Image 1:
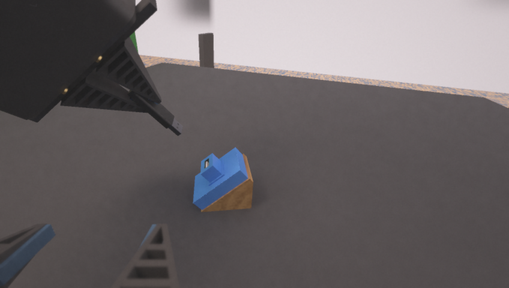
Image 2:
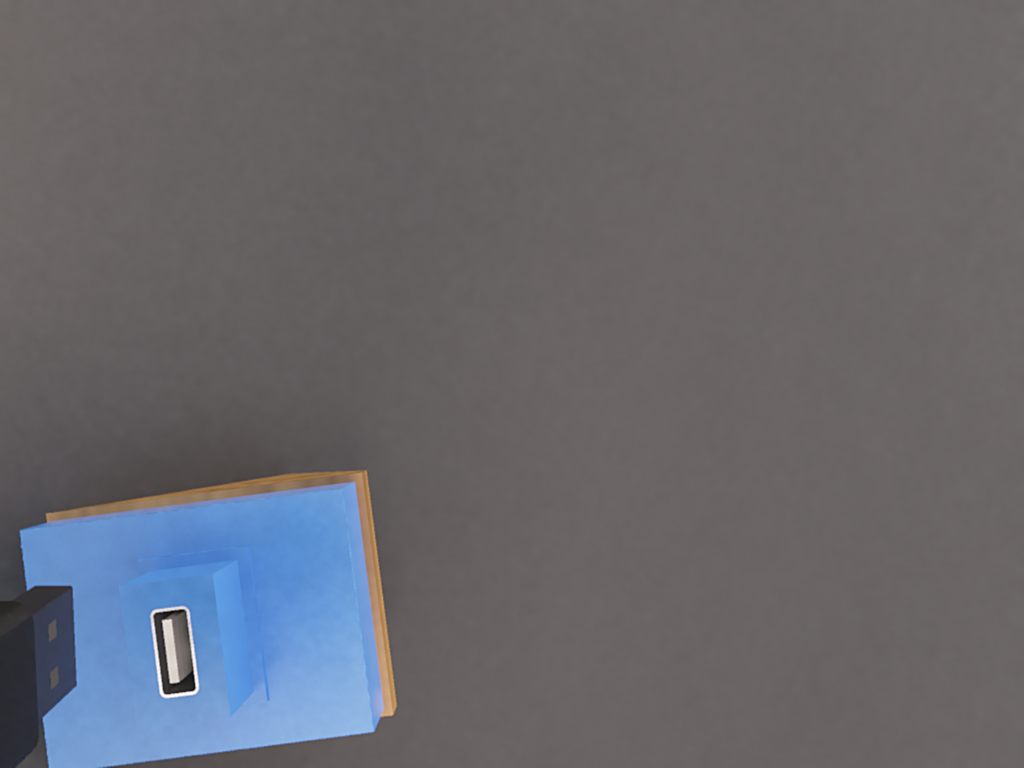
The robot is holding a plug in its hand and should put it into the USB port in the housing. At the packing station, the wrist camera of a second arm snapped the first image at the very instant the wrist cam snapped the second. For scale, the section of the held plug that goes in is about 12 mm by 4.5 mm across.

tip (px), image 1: [180, 131]
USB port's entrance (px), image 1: [206, 163]
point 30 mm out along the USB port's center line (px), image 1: [183, 142]
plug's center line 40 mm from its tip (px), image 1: [144, 99]
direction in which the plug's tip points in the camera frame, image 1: [0.54, 0.61, 0.58]
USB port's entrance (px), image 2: [174, 651]
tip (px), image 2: [56, 635]
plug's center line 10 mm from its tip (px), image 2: [13, 669]
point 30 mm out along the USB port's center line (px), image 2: [87, 716]
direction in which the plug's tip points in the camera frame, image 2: [-0.02, -0.09, 1.00]
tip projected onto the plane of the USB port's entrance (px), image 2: [169, 577]
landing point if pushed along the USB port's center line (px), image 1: [207, 156]

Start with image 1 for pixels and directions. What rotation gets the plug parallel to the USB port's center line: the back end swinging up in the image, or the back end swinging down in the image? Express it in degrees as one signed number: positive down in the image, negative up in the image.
-2

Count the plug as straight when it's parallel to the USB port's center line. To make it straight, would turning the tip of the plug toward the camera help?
Yes

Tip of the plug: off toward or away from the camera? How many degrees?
Away, 6°

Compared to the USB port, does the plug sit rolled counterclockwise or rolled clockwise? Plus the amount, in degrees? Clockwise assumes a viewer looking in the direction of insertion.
clockwise, 7°

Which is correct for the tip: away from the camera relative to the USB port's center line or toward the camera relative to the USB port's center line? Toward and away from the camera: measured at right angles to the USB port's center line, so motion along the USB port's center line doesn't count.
away

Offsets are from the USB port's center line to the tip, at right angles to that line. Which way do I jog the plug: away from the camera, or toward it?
toward

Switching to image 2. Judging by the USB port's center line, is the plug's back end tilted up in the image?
no

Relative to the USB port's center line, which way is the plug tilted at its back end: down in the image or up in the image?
down

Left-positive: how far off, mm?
1 mm

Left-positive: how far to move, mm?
-1 mm
